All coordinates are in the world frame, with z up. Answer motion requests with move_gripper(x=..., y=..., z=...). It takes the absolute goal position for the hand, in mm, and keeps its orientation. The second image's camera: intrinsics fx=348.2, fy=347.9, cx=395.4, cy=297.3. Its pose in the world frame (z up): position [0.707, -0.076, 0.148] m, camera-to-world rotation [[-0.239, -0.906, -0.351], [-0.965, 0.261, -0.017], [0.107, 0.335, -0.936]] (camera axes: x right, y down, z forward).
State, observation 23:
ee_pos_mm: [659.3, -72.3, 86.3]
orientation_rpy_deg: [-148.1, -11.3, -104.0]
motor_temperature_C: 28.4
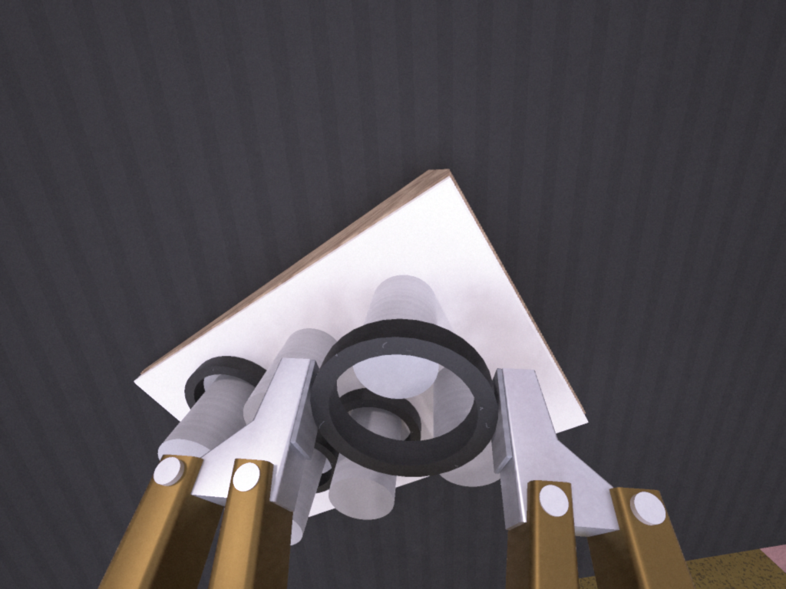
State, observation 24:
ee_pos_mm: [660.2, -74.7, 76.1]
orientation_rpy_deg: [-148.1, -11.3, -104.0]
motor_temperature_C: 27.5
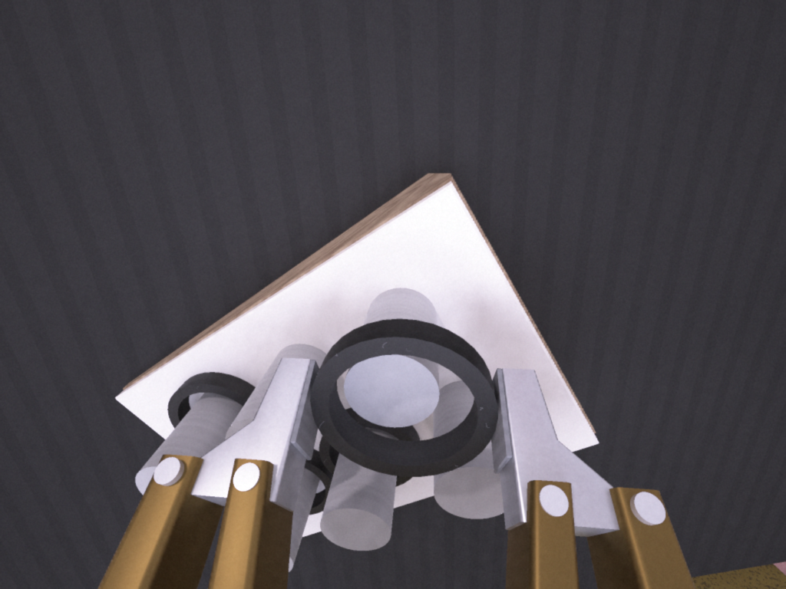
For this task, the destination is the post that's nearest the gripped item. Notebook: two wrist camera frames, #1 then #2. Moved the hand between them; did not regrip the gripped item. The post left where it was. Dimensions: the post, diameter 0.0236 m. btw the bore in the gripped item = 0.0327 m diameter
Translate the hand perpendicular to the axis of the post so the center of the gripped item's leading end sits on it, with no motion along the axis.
move_gripper(x=658.7, y=-70.9, z=75.1)
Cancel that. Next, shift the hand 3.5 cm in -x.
move_gripper(x=625.2, y=-74.7, z=76.1)
